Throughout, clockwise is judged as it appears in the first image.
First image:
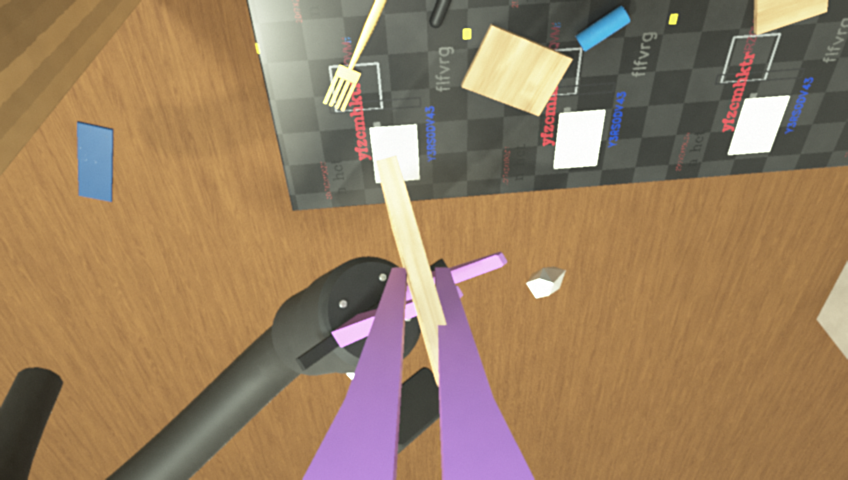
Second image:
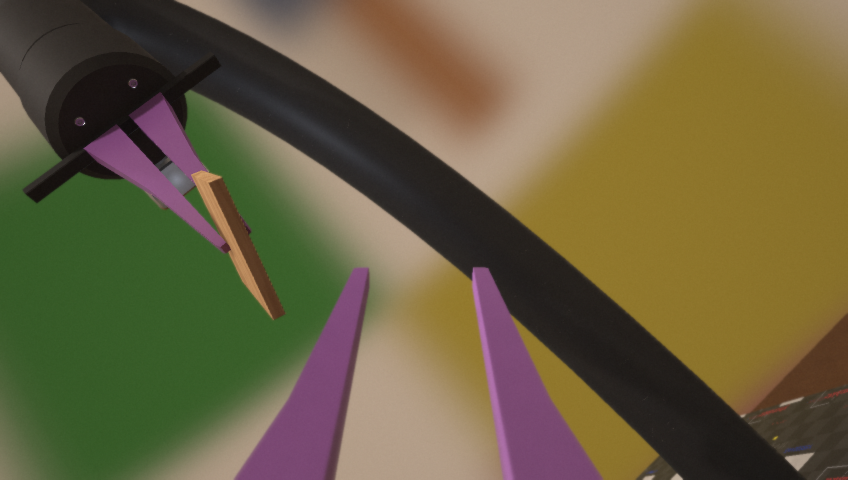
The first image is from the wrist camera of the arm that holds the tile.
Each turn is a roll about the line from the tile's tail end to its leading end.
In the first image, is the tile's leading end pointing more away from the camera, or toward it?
away

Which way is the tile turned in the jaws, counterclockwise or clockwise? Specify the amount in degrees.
counterclockwise, 16°
